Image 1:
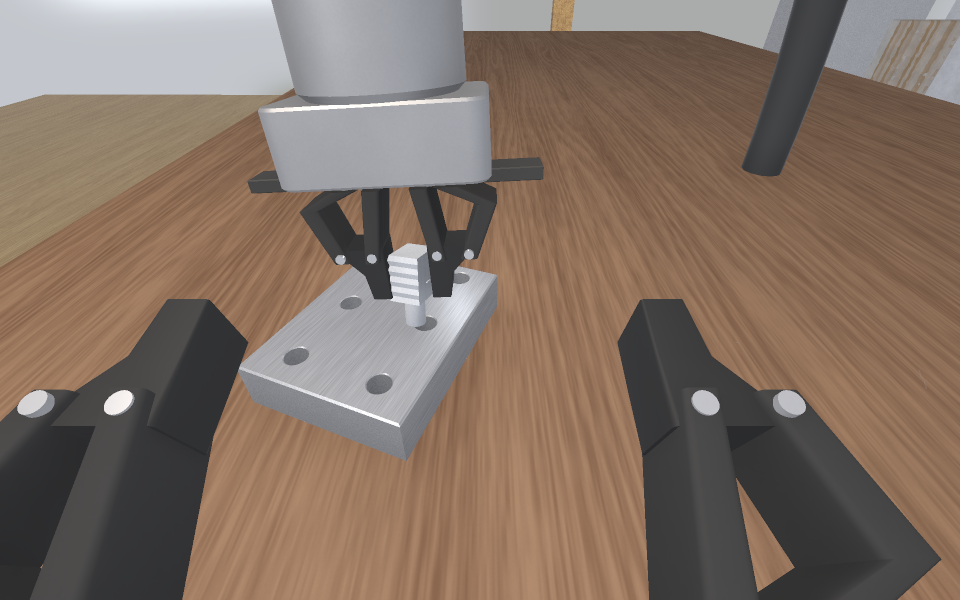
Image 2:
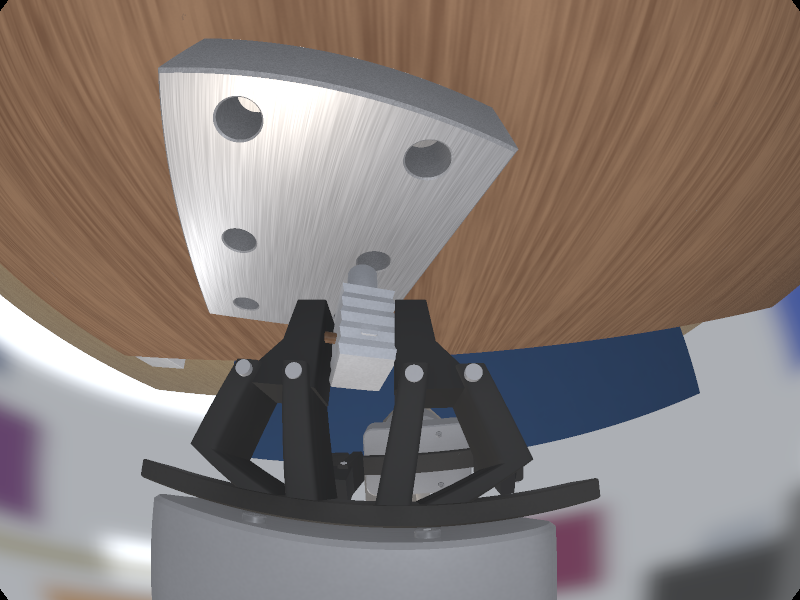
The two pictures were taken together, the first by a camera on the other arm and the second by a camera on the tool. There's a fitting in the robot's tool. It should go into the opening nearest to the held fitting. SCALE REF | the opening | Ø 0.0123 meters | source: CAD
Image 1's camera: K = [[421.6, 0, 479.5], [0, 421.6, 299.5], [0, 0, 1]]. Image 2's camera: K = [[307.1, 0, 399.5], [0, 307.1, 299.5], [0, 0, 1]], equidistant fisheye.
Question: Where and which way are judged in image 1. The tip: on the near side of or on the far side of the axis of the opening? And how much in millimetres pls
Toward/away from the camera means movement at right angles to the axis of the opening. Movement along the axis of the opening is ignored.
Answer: near side, 2.1 mm
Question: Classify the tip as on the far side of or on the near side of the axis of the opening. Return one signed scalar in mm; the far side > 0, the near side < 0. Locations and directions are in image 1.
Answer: -2.1
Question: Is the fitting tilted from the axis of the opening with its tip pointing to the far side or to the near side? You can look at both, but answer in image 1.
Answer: near side
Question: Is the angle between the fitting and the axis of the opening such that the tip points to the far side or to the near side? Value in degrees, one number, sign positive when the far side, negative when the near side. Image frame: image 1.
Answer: -12
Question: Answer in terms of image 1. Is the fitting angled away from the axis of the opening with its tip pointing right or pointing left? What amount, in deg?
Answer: left, 3°
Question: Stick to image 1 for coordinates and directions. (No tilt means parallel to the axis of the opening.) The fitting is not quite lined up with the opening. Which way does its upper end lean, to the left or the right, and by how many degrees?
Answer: To the right, 3°
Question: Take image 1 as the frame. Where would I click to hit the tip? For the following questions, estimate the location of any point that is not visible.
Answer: (416, 322)
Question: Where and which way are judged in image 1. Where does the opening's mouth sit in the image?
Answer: (425, 322)
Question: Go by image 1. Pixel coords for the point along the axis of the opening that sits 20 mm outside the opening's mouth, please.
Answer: (422, 294)
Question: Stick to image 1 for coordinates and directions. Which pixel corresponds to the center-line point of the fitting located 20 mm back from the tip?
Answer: (414, 288)
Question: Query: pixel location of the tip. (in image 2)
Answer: (362, 274)
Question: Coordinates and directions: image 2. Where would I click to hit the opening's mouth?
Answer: (374, 262)
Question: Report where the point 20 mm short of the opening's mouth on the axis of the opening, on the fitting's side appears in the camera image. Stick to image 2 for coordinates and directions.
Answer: (374, 311)
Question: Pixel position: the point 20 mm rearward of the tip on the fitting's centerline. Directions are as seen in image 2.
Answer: (361, 317)
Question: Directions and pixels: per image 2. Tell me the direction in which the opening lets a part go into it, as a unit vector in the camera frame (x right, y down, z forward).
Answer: [-0.05, -0.87, 0.49]
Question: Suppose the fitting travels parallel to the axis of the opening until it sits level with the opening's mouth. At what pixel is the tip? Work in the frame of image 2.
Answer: (362, 268)
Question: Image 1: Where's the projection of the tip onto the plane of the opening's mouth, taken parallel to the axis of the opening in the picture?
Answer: (416, 326)
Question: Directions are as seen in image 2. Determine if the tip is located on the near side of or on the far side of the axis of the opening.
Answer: far side
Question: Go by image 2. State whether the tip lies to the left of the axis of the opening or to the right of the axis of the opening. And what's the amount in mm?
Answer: left, 4.2 mm
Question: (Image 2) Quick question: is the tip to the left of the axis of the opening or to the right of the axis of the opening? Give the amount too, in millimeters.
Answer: left, 4.2 mm
